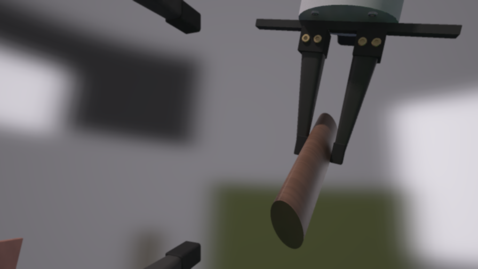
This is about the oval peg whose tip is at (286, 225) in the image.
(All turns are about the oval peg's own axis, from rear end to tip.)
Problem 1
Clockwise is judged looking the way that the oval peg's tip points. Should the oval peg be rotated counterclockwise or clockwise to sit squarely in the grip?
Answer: Counterclockwise
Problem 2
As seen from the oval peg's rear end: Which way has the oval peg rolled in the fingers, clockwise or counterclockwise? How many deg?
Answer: 17.7° clockwise
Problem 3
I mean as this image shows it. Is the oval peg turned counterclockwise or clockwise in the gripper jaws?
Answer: Counterclockwise
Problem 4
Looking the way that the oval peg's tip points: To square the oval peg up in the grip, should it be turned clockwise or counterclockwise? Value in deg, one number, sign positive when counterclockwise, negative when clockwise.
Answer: 17.7
